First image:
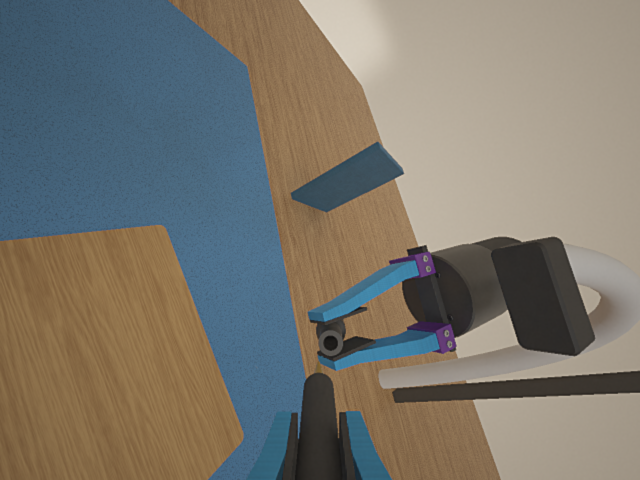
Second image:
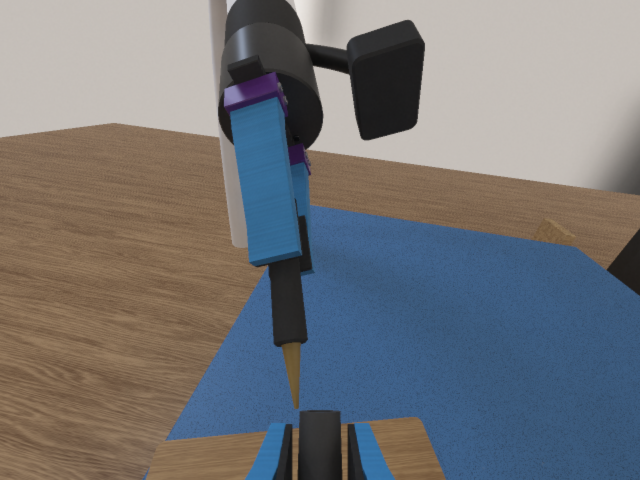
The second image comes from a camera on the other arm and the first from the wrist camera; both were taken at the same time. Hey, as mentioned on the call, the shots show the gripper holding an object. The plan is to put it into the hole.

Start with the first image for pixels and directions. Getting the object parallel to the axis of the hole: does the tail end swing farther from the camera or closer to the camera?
closer
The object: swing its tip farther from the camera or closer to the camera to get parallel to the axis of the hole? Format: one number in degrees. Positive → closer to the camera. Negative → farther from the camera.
-7.3
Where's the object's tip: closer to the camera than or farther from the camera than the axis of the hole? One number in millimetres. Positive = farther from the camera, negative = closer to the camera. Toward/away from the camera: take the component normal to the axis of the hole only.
+11.6
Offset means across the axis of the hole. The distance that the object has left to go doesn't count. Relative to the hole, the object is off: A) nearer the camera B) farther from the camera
B
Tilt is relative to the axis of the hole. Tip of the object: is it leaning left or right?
Left.
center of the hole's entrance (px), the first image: (330, 343)
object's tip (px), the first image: (318, 362)
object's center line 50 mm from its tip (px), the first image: (318, 424)
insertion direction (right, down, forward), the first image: [0.04, 0.10, 0.99]
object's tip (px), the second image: (296, 408)
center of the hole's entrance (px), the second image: (320, 411)
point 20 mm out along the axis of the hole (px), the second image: (320, 350)
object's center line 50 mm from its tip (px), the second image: (286, 286)
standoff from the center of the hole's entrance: 0.2 mm
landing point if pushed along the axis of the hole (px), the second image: (296, 409)
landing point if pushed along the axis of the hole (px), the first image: (318, 362)
